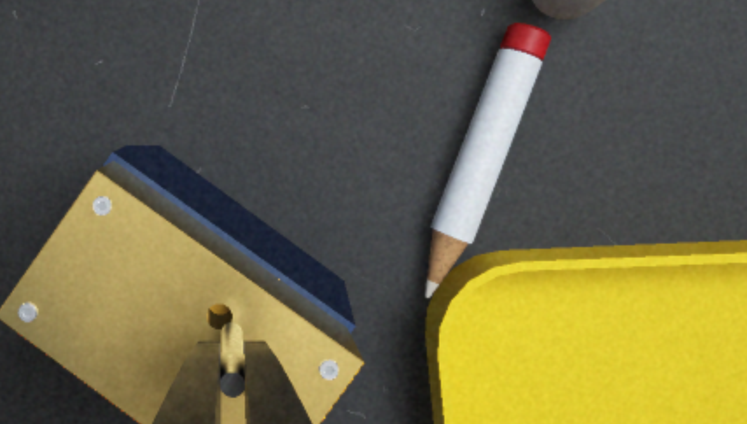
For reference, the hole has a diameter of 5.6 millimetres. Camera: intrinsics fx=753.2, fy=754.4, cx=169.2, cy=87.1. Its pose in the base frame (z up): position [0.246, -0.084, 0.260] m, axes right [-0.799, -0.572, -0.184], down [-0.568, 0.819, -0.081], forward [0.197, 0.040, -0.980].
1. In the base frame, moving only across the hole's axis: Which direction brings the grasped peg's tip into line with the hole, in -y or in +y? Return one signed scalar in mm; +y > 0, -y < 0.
-0.9
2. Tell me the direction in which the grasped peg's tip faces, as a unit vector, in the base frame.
[0.13, 0.01, -0.99]
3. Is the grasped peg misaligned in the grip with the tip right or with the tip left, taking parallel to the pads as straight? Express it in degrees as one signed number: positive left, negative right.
0
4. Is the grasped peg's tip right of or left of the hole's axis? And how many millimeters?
Right, 2.7 mm
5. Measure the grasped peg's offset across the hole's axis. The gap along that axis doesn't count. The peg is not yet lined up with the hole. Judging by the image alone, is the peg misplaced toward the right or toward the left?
Toward the right
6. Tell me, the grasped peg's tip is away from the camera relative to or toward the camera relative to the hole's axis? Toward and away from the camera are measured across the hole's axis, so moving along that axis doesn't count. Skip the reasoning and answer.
Away
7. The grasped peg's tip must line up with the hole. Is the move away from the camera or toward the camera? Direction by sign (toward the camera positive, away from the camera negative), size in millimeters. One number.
2.9
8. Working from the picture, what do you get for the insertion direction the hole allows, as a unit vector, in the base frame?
[0.13, 0.00, -0.99]
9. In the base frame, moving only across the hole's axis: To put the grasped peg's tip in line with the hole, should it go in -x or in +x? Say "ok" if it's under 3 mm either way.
+x
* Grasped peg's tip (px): [231, 332]
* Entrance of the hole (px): [219, 316]
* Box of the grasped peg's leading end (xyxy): [221, 322, 242, 343]
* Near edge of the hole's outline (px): [219, 303]
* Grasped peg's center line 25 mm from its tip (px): [232, 375]
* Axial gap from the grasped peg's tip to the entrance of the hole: 1.3 mm
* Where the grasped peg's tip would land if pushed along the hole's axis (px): [231, 330]
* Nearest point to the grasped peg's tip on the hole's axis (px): [219, 318]
